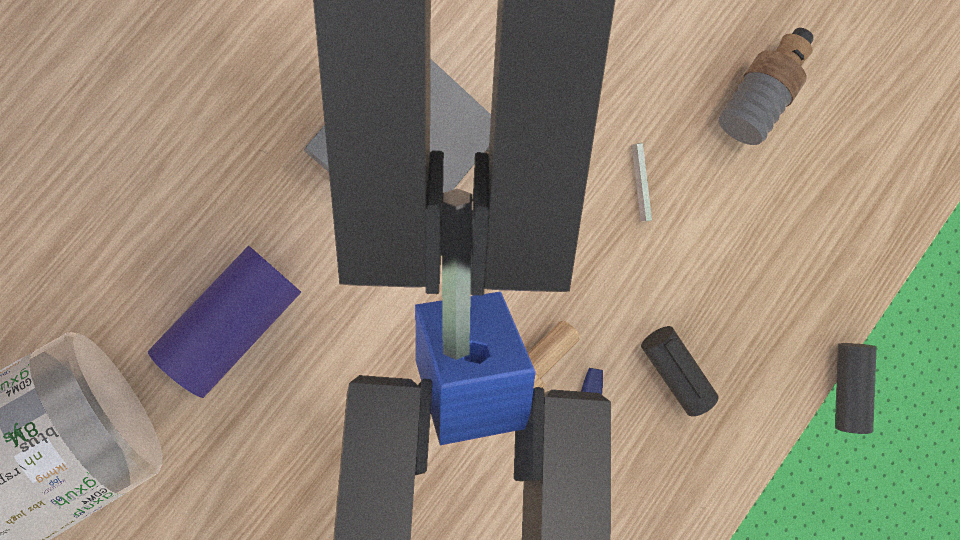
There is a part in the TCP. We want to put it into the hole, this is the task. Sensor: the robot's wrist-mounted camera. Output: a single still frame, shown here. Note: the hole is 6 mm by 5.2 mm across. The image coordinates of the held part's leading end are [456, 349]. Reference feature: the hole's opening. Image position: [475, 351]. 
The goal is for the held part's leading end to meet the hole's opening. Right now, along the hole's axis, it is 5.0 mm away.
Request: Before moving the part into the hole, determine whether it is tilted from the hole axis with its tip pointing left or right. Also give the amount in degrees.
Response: 1° right
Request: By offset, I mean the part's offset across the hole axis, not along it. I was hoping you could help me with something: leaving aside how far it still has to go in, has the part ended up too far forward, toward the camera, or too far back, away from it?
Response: forward
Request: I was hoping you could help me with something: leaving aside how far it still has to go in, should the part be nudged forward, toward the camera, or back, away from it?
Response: back
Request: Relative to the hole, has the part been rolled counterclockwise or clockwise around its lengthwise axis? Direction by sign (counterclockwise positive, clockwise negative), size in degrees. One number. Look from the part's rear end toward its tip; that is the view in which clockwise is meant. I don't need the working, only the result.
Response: -15
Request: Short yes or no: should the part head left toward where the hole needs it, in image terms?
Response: No
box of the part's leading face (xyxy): [443, 339, 469, 360]
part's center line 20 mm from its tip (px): [456, 269]
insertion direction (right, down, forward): [-0.04, 0.76, 0.65]
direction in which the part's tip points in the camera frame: [-0.02, 0.75, 0.66]
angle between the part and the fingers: 1°
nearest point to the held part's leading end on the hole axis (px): [476, 333]
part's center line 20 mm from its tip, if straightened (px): [459, 269]
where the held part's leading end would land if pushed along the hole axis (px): [455, 368]
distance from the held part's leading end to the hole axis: 0.0059 m
